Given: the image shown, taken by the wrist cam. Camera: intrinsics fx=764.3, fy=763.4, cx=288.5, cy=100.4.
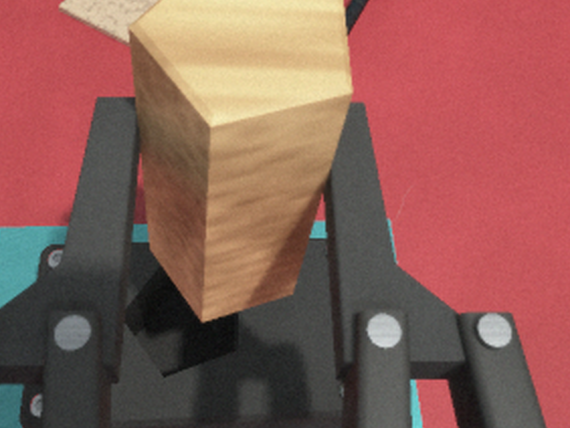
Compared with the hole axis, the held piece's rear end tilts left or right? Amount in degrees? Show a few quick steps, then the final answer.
Tip at [228, 251]
50 mm back along its center line: [241, 124]
If it were straight, that would be at [236, 125]
The difference has a component of 4.6 px right
At about 6.13 px/mm, that's 4.6 / 6.13 = 0.8 mm
Its rear end leans asin(0.8 / 50) = 1° that way, so its tip points left
So: right, 1 degree
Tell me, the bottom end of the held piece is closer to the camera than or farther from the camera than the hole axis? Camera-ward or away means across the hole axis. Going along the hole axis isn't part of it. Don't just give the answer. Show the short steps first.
Tip at [228, 251], hole at [185, 313]
Gap along the axis ≈ 42.8 mm
Pushed straight in, it lands at [223, 319]
Its miss has a component of 6.2 px closer to the camera
Scale that way ≈ 3.74 px/mm
Offset = 6.2 / 3.74 = 1.7 mm
So: closer
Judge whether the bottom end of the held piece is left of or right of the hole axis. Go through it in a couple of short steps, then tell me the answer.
Tip at [228, 251], hole at [185, 313]
Gap along the axis ≈ 42.8 mm
Pushed straight in, it lands at [223, 319]
Its miss has a component of 38.0 px right
Scale that way ≈ 3.84 px/mm
Offset = 38.0 / 3.84 = 9.9 mm
So: right
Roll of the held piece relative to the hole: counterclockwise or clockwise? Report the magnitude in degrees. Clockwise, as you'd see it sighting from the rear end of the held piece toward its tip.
clockwise, 2 degrees
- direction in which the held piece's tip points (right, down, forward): [-0.11, 0.58, 0.81]
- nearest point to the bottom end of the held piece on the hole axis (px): [182, 245]
